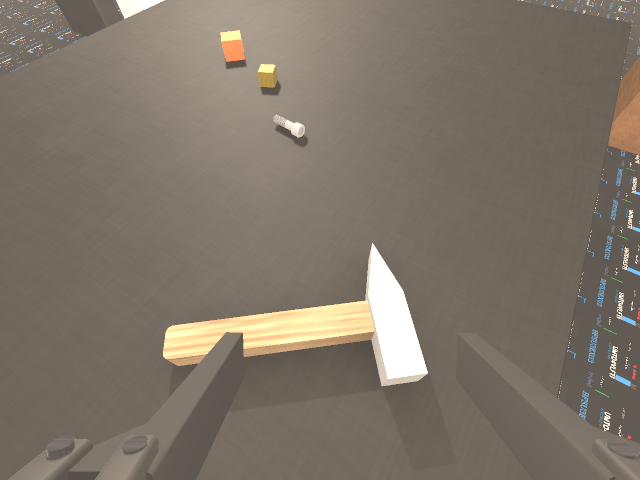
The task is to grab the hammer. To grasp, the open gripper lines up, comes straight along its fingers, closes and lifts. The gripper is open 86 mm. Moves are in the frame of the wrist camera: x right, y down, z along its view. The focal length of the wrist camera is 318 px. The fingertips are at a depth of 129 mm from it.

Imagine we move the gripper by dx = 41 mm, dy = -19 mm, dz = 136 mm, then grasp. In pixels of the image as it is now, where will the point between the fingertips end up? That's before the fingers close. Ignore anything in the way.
(384, 273)

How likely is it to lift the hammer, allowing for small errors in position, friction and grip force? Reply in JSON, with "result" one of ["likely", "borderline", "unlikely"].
{"result": "borderline"}
